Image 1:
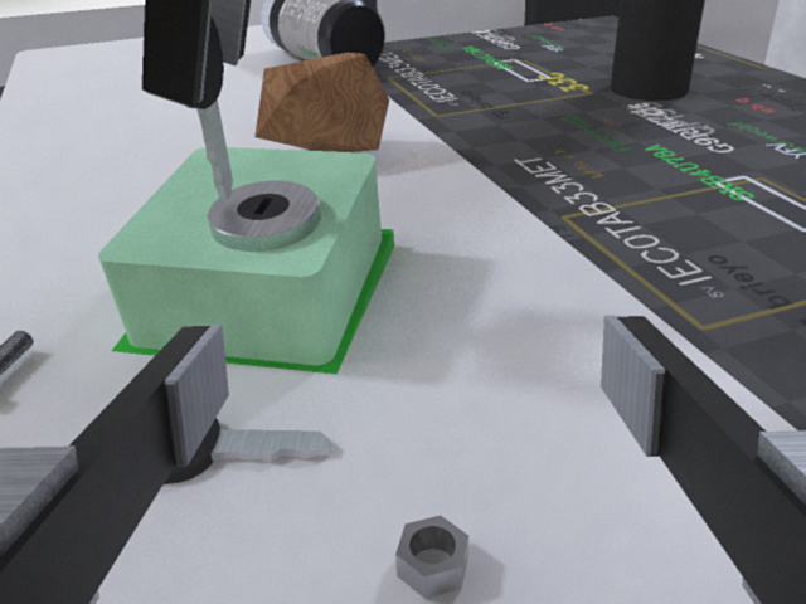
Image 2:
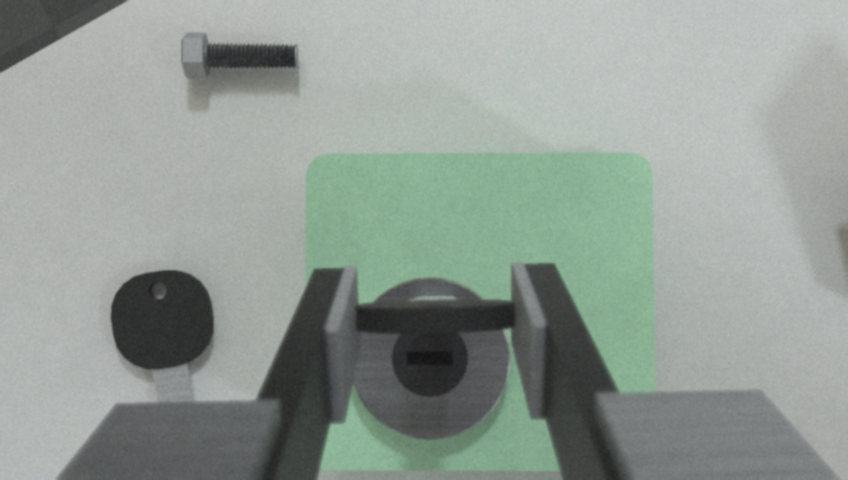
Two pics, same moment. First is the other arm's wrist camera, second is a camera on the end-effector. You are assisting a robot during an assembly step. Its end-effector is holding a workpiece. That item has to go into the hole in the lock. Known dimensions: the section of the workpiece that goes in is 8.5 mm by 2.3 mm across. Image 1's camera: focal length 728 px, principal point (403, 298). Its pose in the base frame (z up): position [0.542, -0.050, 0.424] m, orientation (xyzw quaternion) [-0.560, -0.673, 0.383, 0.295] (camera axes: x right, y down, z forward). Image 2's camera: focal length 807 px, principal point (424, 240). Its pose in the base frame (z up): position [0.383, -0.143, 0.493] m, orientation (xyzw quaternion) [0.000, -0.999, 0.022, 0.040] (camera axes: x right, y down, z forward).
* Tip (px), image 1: (225, 197)
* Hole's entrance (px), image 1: (263, 206)
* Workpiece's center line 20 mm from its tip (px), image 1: (211, 129)
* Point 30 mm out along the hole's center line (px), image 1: (243, 102)
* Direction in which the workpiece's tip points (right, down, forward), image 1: [0.03, 0.81, 0.59]
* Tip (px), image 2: (429, 302)
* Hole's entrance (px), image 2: (429, 358)
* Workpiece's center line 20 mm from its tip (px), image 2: (432, 308)
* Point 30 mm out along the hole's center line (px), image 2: (428, 378)
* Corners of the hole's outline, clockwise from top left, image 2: (406, 351), (453, 351), (453, 365), (406, 365)
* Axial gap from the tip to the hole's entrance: 2.3 mm
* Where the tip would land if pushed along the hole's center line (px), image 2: (430, 301)
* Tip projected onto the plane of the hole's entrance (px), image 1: (227, 204)
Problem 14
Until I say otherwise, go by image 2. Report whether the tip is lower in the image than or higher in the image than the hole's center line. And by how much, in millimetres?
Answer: 10.8 mm higher
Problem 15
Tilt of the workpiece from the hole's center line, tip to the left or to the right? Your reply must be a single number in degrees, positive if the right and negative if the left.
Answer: -1.4
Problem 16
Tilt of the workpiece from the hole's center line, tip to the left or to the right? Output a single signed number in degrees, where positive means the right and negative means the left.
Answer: -1.4
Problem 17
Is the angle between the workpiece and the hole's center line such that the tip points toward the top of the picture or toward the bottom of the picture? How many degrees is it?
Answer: 0.8° up
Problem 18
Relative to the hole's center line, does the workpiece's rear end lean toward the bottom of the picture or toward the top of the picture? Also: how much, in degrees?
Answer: 0.8° down
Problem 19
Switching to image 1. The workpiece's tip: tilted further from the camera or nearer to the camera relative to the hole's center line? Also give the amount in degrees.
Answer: 0.9° nearer
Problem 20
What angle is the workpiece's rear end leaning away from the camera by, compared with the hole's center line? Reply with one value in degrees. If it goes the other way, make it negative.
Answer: 0.9
